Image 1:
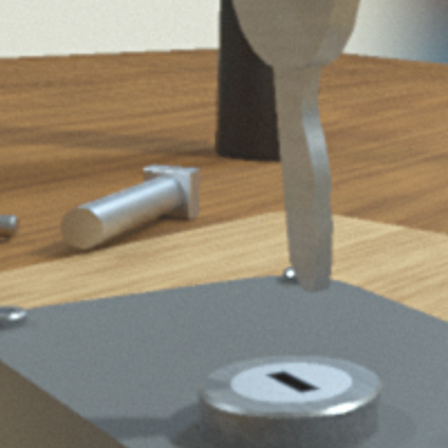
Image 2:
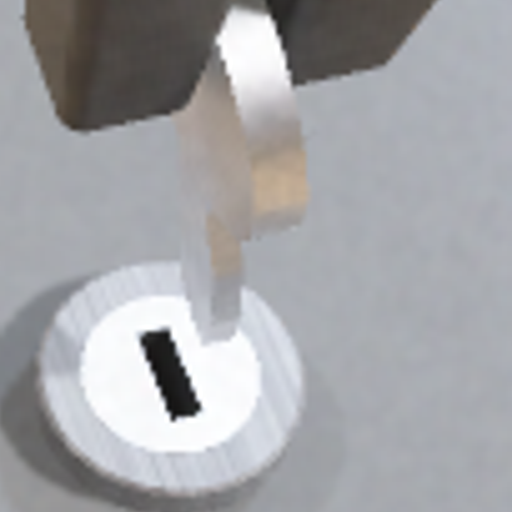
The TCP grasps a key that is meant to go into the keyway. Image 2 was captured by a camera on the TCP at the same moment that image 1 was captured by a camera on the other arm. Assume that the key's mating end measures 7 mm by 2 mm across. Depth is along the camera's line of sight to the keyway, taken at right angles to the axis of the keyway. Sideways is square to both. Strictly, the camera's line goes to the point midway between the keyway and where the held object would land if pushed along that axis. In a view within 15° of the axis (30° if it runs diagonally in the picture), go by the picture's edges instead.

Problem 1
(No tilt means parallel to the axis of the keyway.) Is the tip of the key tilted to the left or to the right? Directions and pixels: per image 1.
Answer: The tip is tilted to the right.

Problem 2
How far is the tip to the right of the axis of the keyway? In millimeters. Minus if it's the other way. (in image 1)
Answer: 2.1

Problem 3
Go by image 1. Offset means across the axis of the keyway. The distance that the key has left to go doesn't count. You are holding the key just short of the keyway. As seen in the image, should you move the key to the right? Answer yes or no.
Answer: No
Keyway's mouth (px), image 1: [292, 382]
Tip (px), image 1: [316, 289]
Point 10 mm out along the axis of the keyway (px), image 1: [295, 296]
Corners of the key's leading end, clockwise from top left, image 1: [302, 290], [319, 286], [329, 289], [312, 292]
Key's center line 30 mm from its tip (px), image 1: [295, 18]
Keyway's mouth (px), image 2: [169, 373]
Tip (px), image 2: [211, 331]
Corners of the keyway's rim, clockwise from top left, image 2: [135, 334], [167, 326], [204, 413], [171, 421]
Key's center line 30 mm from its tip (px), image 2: [212, 108]
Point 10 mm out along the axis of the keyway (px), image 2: [182, 320]
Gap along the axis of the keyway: 11.1 mm
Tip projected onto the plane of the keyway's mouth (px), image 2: [196, 390]
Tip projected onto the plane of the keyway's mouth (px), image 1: [312, 384]
